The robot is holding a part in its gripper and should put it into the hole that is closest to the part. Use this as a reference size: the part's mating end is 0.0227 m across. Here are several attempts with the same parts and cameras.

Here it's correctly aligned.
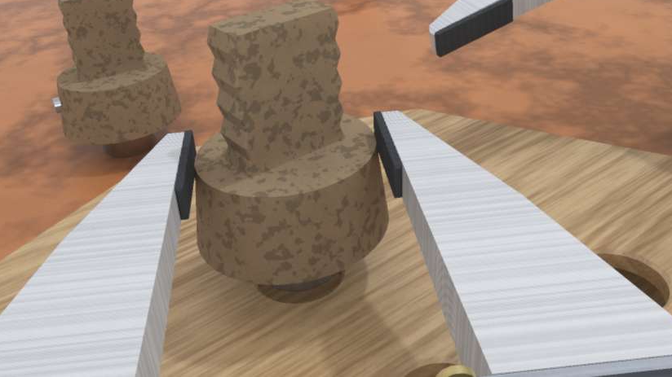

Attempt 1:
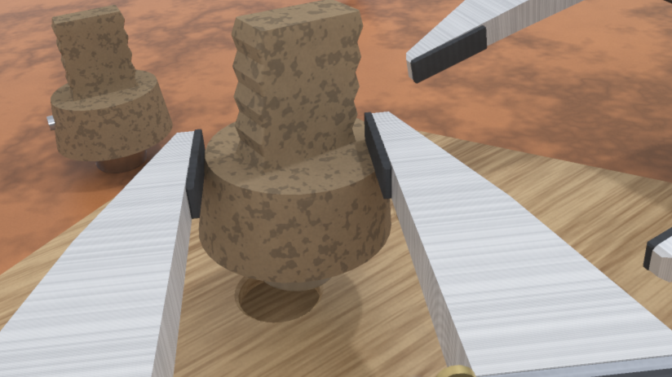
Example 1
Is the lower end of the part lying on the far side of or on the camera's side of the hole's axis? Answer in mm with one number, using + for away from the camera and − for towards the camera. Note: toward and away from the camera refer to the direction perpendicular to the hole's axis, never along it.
-3.9
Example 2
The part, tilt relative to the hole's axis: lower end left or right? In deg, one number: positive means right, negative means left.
-5
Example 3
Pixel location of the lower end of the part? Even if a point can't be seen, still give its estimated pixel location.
(295,263)

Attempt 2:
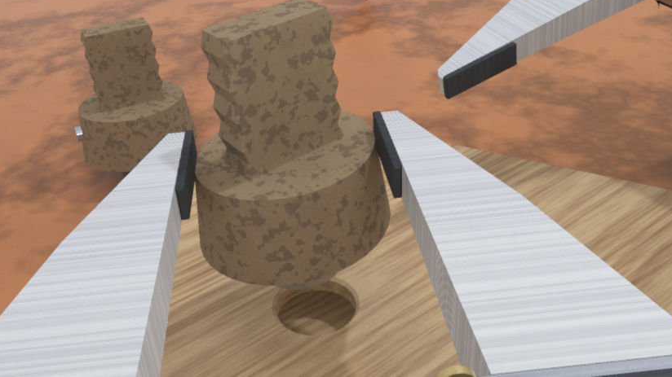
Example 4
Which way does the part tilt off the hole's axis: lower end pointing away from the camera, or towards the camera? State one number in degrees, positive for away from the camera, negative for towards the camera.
1
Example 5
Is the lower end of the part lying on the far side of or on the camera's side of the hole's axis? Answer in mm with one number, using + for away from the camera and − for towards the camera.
-3.2
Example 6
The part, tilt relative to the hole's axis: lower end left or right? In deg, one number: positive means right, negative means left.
2
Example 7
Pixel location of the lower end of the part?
(301,261)
